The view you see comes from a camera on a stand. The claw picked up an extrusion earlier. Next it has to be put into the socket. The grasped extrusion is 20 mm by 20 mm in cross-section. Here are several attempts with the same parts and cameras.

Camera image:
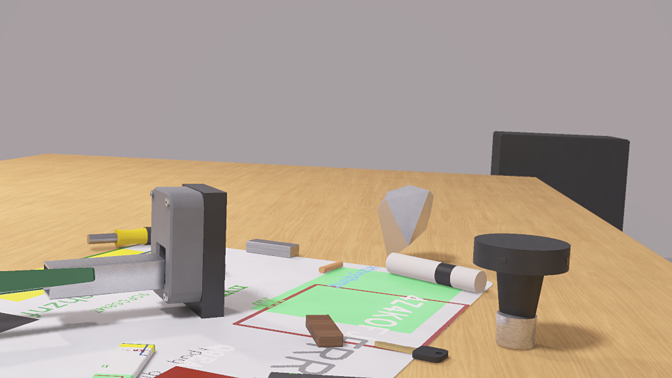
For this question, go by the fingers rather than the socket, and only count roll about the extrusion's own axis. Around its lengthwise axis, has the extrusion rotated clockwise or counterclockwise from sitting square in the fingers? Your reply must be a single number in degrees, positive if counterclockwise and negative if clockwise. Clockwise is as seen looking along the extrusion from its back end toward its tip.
-19
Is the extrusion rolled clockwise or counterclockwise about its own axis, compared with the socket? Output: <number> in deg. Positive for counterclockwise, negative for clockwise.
-3
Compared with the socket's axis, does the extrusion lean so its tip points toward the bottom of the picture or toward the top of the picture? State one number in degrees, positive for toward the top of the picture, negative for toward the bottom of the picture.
+1

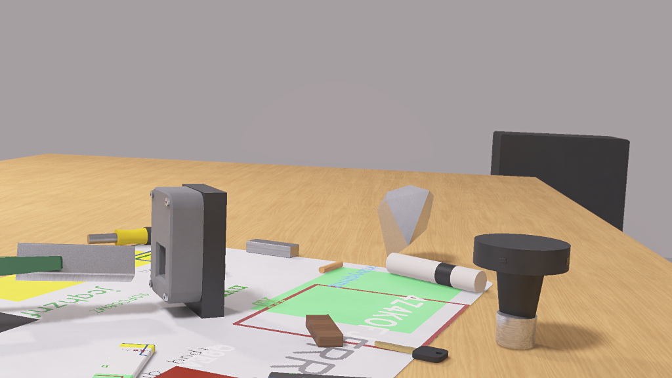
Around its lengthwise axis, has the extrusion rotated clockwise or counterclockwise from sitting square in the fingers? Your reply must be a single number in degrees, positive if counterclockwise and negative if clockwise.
+16
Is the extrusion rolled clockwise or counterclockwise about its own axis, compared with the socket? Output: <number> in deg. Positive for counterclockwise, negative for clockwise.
+27
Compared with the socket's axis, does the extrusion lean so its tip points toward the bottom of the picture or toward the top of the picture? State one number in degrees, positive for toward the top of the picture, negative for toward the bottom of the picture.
-5

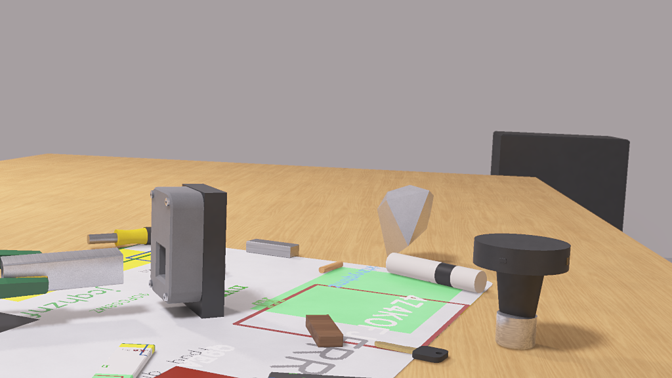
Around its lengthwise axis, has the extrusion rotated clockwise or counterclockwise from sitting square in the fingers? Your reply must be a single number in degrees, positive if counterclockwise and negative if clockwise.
+16
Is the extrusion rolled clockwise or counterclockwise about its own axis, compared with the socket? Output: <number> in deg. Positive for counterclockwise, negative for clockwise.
-4
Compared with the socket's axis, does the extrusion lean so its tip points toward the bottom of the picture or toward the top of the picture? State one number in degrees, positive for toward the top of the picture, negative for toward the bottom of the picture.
+2

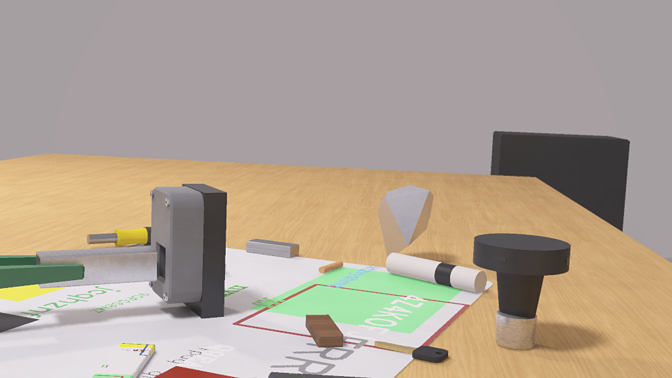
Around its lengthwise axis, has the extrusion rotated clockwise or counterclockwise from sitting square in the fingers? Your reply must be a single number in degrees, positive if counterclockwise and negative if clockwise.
0
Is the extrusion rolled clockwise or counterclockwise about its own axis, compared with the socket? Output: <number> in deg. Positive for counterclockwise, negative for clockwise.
0
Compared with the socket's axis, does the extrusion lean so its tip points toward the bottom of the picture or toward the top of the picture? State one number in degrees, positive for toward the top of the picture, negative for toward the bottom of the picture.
0

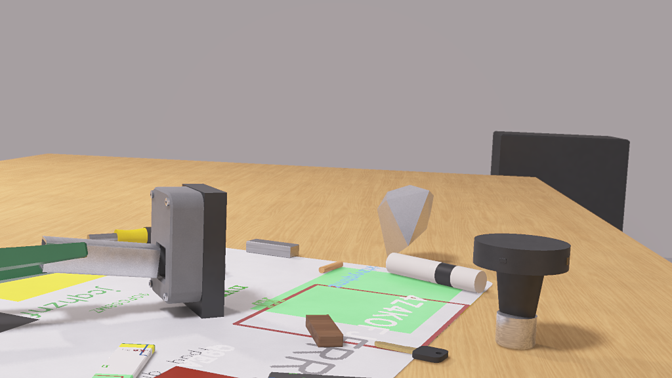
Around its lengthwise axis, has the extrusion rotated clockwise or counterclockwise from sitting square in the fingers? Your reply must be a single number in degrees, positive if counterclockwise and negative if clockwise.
-24
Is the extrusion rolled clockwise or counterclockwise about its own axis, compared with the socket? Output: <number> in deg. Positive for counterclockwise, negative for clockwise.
0
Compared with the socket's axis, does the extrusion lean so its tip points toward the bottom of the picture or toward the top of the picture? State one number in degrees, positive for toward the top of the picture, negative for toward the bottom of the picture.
-7

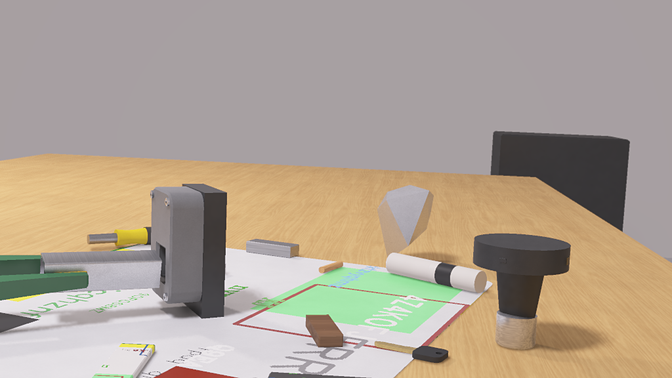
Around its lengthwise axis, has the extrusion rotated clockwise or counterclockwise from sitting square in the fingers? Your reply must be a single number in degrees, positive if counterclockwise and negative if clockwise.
0
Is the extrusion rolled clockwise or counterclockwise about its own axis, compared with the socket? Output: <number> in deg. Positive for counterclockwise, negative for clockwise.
-10
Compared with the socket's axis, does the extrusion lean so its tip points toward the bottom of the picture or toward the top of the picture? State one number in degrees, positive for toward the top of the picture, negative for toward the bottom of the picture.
-1

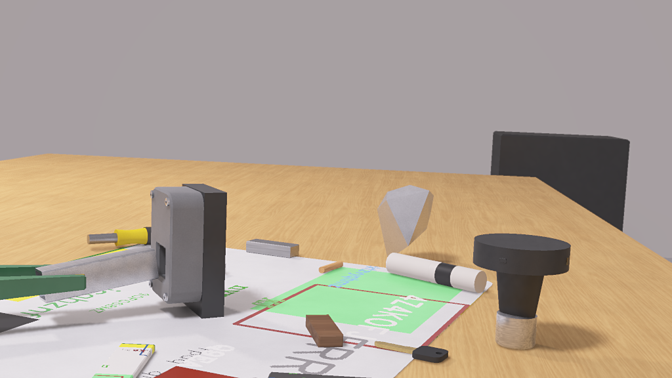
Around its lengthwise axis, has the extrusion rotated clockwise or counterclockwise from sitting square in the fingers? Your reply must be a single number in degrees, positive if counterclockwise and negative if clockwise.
+4
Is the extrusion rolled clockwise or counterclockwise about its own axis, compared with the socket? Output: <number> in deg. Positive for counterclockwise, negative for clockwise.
+4
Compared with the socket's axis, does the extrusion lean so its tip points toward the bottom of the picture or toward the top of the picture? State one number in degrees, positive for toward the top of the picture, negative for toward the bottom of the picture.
+8

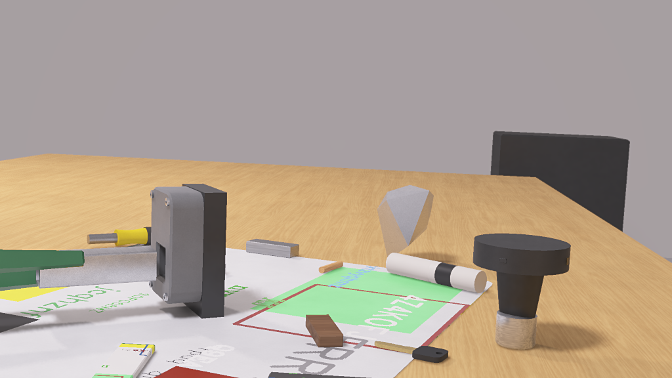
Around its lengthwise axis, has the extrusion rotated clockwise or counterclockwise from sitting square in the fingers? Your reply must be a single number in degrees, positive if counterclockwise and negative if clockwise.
-29
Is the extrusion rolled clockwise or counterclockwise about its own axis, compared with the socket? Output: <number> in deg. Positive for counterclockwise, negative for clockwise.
0
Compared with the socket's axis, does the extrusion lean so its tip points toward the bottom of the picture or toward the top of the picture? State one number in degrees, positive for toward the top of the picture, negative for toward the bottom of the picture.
0
